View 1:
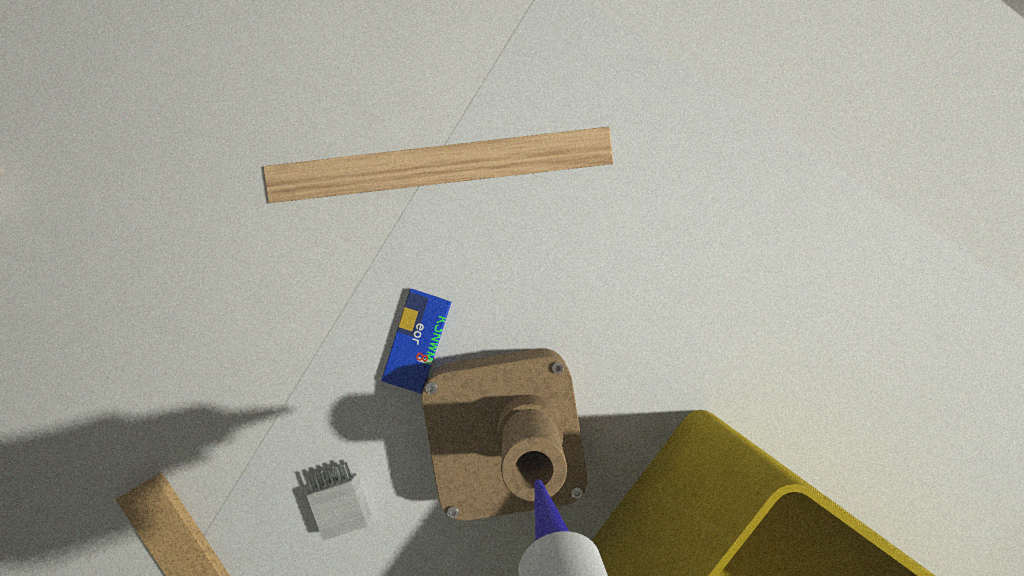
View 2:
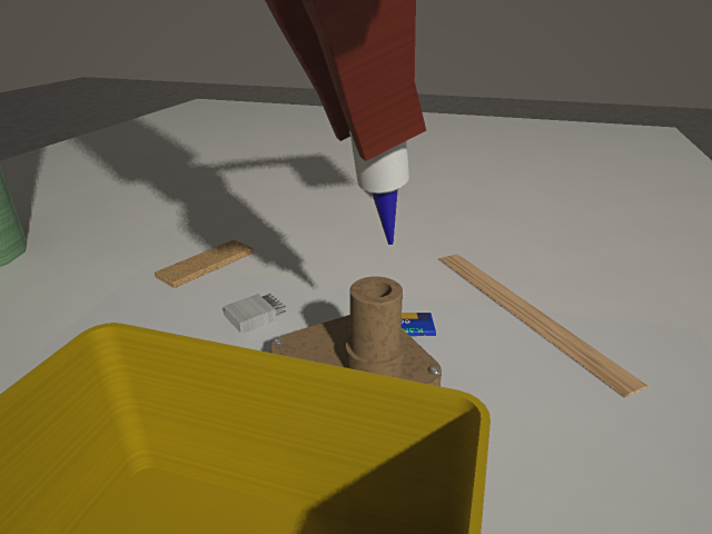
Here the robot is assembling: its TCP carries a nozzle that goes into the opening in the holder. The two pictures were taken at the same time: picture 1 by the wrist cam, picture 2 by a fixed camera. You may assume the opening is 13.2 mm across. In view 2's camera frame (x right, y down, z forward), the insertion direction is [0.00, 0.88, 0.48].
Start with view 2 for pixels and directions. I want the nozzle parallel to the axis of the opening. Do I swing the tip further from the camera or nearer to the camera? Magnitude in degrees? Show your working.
If it were straight, the nozzle would be seen about 64° from end-on
It's seen about 54° from end-on
Its tail end leans 64 - 54 = 10° nearer to the camera, so its tip points further from the camera
Answer: 10° nearer
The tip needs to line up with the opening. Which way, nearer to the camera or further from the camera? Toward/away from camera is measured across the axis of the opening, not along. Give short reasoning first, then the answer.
View 2: tip at (390, 243), opening at (376, 289)
View 1: tip at (538, 483), opening at (534, 469)
Let g be the gap along the axis, d the offset away from view 2's camera, and s the offset to the right in view 2
s ≈ 5.4 mm
In view 2 it looks 18.7 mm out along the axis: 0.86 g + 0.52 d - 0.01 s = 18.7
In view 1 it looks 0.8 mm across the axis (right is positive): -0.88 d + 0.48 s = 0.8
Solving: g = 20.6 mm, d = 2.0 mm
Answer: Nearer
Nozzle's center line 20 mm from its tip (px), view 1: (551, 535)
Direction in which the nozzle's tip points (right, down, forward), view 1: [-0.11, -0.24, 0.96]
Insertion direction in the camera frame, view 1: [0.00, -0.06, 1.00]
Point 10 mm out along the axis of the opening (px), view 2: (376, 268)
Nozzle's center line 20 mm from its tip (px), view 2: (385, 201)
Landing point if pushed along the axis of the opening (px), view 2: (389, 287)
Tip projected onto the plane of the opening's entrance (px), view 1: (534, 453)
